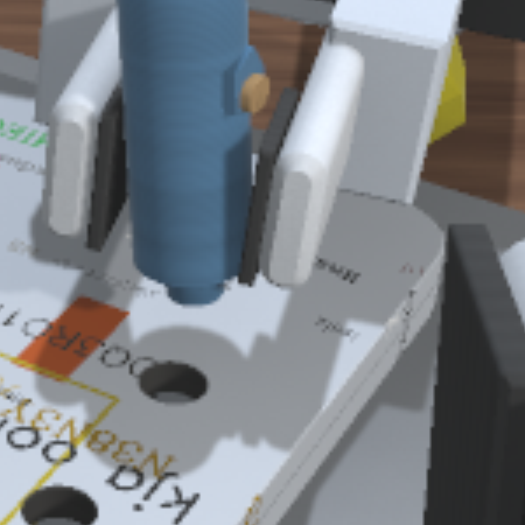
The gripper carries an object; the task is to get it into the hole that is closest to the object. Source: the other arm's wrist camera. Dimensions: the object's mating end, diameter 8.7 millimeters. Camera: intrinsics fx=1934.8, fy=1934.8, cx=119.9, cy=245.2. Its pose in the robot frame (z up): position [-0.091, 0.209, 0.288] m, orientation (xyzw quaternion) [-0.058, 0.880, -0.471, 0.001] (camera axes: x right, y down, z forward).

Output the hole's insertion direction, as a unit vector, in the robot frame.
[0.00, 0.00, -1.00]

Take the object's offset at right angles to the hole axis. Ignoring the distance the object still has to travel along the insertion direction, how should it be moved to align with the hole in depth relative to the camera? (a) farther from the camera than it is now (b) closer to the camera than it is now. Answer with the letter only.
b

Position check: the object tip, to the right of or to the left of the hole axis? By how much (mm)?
right, 2.0 mm

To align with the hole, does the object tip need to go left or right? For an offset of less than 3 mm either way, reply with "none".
none

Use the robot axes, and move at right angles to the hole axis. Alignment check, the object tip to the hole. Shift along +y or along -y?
+y

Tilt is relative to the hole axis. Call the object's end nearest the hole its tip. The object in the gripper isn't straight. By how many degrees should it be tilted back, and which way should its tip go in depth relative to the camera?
3°, tip away from the camera

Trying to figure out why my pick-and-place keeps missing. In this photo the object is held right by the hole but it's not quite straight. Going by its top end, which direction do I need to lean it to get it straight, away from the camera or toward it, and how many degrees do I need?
Toward the camera, 3°

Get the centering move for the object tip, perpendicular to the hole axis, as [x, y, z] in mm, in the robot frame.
[1.8, 10.4, 0.0]

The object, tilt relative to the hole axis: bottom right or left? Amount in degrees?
right, 7°

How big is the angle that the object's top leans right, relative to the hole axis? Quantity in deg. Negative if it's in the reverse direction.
-7

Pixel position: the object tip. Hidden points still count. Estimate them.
x=195, y=291

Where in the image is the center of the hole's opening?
x=173, y=382

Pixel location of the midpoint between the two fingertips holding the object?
x=177, y=203

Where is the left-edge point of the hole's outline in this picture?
x=140, y=379

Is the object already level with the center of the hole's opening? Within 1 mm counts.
no

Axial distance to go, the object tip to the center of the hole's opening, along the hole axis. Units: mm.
9.2 mm

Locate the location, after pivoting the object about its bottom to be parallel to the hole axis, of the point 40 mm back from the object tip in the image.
x=217, y=50

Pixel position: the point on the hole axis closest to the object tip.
x=177, y=331

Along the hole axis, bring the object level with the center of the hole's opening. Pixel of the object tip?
x=190, y=341
